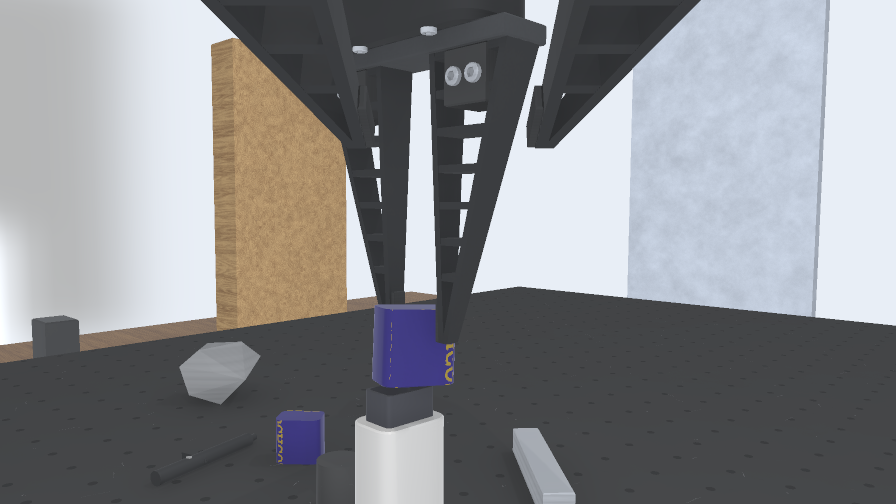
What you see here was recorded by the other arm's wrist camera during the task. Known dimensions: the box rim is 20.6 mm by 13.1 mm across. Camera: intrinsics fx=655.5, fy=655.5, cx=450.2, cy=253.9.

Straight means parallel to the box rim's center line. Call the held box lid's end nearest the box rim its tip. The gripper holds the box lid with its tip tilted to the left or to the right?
The tip is tilted to the left.
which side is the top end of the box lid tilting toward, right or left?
right
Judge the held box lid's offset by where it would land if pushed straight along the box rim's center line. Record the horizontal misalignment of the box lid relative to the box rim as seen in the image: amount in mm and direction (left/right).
4.3 mm right
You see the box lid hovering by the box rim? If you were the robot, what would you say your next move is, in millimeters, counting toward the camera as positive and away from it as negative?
+2.3 mm
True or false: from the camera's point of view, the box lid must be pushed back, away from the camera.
False
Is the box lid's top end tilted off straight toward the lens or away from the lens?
Away from the lens, 3 degrees.
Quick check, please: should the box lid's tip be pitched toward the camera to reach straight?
No
